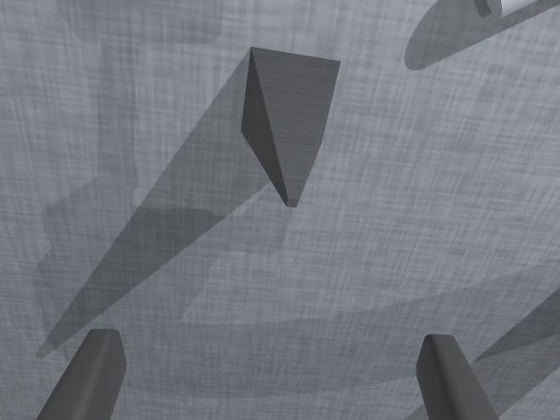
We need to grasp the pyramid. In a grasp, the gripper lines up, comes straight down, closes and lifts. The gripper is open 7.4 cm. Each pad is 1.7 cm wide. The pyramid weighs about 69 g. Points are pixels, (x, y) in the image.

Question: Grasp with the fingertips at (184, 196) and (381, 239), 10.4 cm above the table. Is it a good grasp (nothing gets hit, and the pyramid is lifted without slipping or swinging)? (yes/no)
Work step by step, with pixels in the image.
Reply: Way in: clear.
Between the pads: nothing. They close 0.3 cm short of it.
Answer: no
